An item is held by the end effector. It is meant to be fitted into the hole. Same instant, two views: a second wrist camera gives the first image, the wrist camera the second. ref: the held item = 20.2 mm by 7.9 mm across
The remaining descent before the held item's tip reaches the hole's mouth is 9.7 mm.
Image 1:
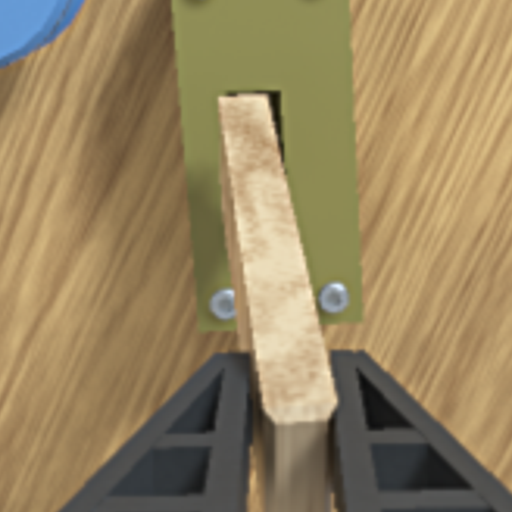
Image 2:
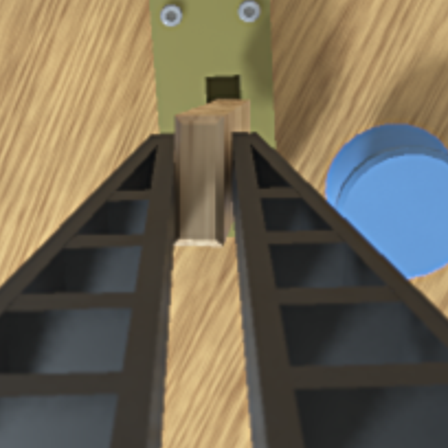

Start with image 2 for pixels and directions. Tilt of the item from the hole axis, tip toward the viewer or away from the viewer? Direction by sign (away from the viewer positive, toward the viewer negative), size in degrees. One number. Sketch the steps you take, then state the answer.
Tip at [234, 138]
50 mm back along its center line: [215, 160]
If it were straight, that would be at [245, 237]
The difference has a component of 73.0 px toward the viewer
At about 4.76 px/mm, that's 73.0 / 4.76 = 15.3 mm
Its tail end leans asin(15.3 / 50) = 18° that way, so its tip points away from the viewer
So: 18
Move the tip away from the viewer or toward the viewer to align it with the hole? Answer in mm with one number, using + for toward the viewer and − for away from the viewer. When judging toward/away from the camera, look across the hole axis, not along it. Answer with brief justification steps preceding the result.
Tip at [234, 138], hole at [225, 114]
Gap along the axis ≈ 9.7 mm
Pushed straight in, it lands at [233, 125]
Its miss has a component of 11.0 px away from the viewer
Scale that way ≈ 3.5 px/mm
Offset = 11.0 / 3.5 = 3.1 mm
So: 3.1
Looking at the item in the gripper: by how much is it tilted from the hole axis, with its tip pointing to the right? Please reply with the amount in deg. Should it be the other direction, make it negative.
5
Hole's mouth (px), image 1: [257, 151]
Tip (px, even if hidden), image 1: [242, 146]
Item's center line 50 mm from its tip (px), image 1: [273, 324]
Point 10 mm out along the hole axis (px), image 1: [255, 163]
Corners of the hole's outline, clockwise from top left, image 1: [225, 92], [280, 89], [287, 209], [234, 212]
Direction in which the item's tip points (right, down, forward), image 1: [-0.15, -0.51, 0.84]
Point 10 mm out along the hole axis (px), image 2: [226, 128]
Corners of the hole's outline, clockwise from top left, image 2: [204, 76], [241, 74], [245, 151], [209, 154]
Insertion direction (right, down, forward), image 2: [-0.04, -0.24, 0.97]
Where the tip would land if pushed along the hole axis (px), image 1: [244, 135]
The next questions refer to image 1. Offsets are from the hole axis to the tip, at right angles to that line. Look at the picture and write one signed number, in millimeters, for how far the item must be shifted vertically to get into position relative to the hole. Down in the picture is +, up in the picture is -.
+2.9 mm
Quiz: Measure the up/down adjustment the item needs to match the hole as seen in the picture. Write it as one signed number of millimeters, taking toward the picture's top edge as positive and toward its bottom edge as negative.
-2.9 mm
